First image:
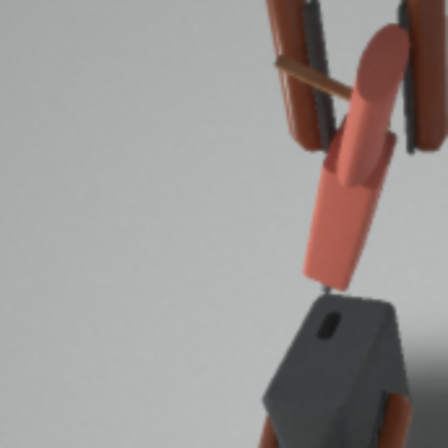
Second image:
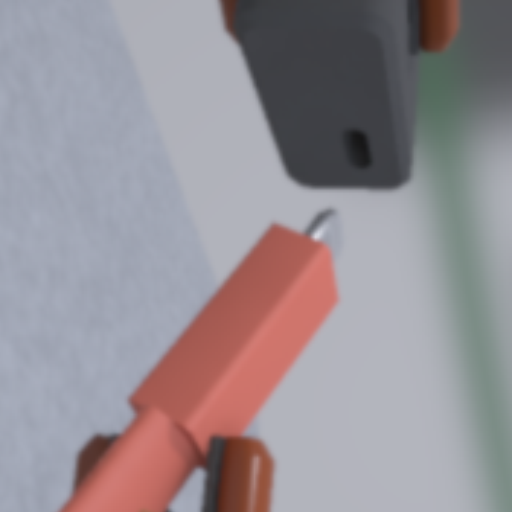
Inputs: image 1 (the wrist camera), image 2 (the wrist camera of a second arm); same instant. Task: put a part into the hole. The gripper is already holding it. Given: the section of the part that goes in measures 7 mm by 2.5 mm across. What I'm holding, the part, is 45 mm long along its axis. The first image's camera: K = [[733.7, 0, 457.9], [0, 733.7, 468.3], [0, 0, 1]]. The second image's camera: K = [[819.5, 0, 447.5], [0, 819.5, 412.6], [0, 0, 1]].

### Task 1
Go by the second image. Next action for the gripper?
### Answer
Tilt the part's rear end 26 deg to the right and 7 deg away from the viewer, pivoting on its tip. Shift the part 1.5 mm to the right and 1.1 mm toward the viewer. Then slide it straight in.
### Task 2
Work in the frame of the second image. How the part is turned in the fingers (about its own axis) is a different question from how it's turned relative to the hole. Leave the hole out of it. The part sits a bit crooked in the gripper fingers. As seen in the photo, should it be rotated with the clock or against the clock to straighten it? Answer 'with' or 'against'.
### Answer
against
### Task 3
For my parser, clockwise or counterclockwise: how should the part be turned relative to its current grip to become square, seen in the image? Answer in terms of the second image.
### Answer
counterclockwise
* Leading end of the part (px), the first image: (328, 280)
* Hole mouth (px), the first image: (329, 325)
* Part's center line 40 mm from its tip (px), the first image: (375, 95)
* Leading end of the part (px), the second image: (336, 225)
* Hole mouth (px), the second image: (357, 149)
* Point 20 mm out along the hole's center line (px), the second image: (342, 305)
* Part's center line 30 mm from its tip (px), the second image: (176, 432)
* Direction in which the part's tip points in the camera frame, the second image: [0.46, -0.77, 0.44]
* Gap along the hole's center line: 9.7 mm
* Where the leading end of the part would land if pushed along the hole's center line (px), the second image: (343, 153)
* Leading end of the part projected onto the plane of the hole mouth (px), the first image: (339, 324)
